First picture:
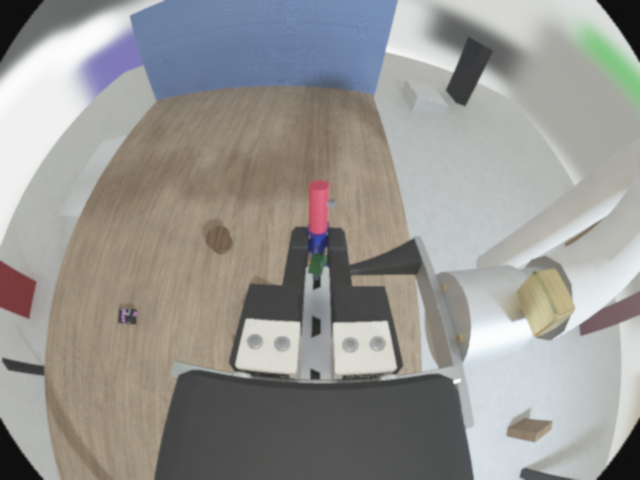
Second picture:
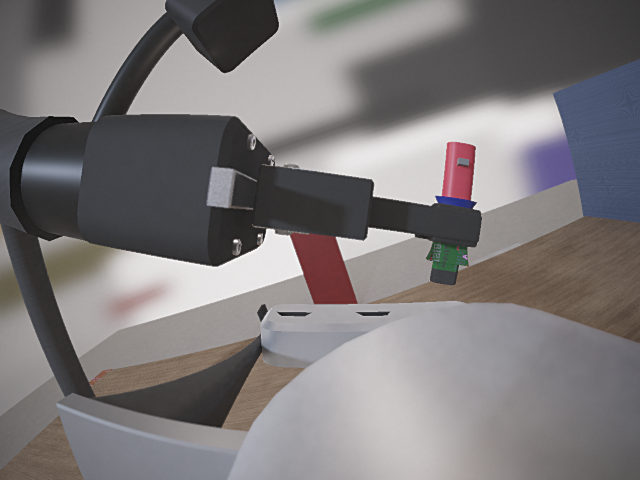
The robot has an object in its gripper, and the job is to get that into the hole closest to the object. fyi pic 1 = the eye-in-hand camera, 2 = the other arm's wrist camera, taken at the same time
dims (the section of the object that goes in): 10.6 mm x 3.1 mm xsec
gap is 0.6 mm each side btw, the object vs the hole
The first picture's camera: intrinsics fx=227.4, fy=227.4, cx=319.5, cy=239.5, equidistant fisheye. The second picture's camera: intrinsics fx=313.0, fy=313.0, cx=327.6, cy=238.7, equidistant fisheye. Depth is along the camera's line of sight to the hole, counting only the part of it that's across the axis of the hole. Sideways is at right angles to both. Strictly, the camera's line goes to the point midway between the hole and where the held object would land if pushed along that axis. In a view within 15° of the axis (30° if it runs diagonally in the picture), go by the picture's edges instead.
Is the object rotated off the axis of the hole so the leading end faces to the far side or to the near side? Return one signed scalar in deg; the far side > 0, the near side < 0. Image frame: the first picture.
-8

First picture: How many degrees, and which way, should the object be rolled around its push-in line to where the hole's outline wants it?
11° counterclockwise.

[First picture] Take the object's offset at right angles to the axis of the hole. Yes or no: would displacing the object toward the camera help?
No
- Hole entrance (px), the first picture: (317, 281)
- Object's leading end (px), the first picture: (317, 274)
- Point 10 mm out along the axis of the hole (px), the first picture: (317, 271)
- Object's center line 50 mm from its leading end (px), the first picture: (319, 191)
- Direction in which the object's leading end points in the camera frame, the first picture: [-0.02, 0.80, 0.60]
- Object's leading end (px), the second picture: (443, 283)
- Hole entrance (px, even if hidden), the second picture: (449, 310)
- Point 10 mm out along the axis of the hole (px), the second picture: (451, 285)
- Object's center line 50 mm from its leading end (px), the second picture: (460, 153)
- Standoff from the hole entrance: 11.0 mm
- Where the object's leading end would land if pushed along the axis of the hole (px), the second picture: (441, 311)
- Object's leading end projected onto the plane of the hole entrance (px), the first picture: (317, 285)

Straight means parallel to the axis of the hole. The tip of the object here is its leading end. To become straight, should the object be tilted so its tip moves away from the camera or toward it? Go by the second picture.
It should be tilted so its tip moves away from the camera.
